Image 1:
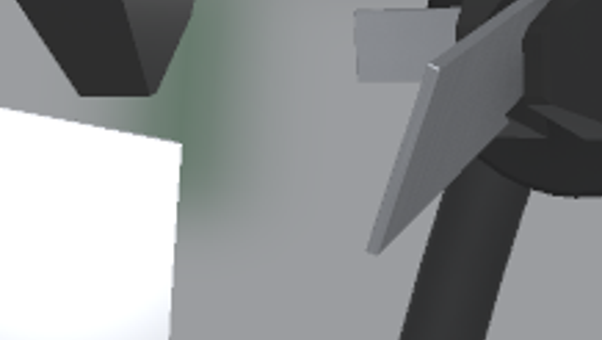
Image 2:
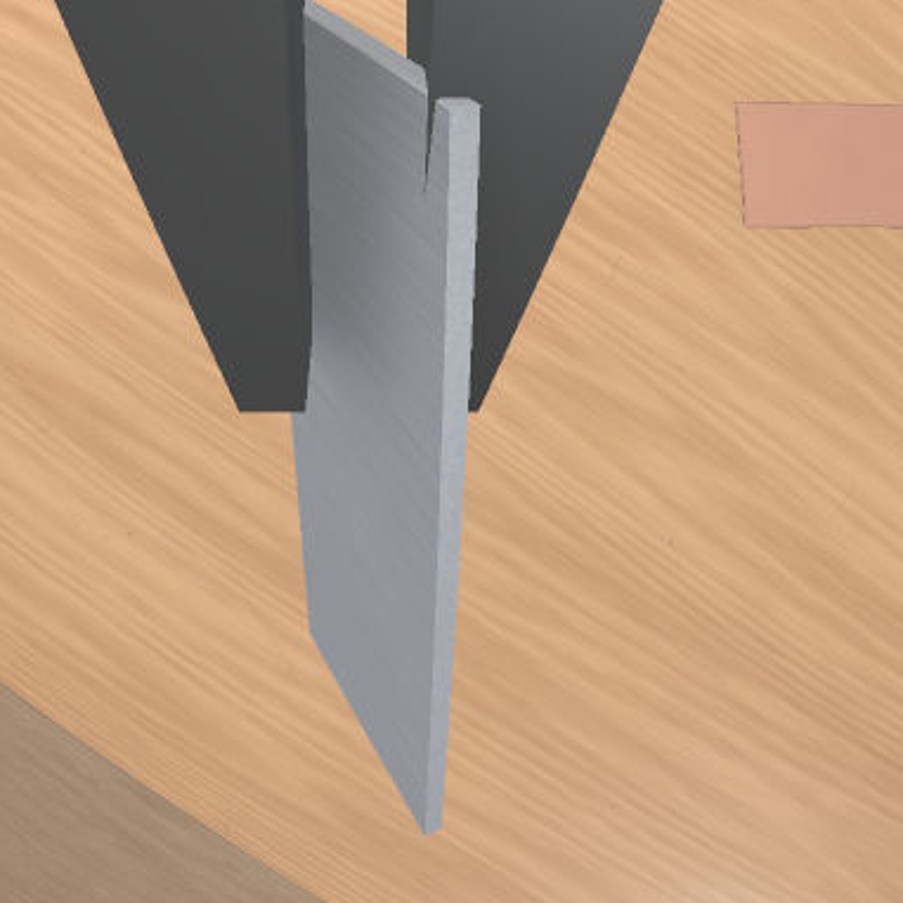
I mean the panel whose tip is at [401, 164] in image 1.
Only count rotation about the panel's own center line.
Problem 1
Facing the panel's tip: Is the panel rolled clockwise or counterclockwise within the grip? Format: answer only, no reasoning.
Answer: Clockwise
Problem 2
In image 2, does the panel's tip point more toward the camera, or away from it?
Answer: Away
